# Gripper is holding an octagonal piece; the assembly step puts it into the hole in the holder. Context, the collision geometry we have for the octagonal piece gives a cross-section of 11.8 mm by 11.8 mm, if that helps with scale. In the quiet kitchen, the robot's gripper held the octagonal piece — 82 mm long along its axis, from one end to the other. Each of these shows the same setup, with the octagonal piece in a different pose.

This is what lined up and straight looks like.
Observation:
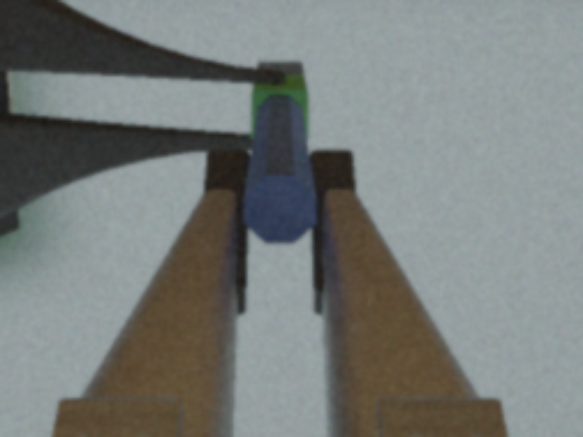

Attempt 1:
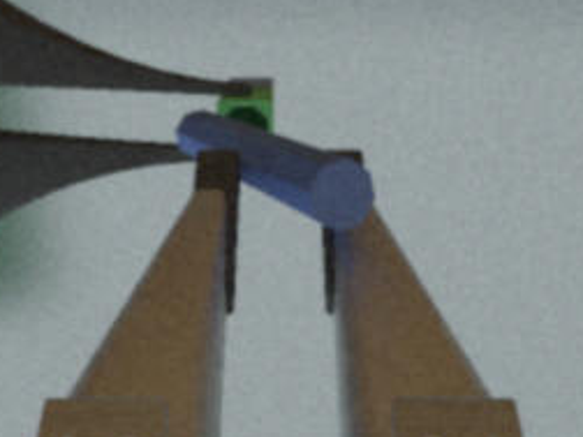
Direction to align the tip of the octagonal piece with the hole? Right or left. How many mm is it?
11 mm right
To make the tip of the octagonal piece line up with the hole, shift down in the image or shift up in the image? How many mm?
0 mm
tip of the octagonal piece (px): (199, 133)
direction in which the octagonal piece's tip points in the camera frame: [-0.38, -0.16, 0.91]
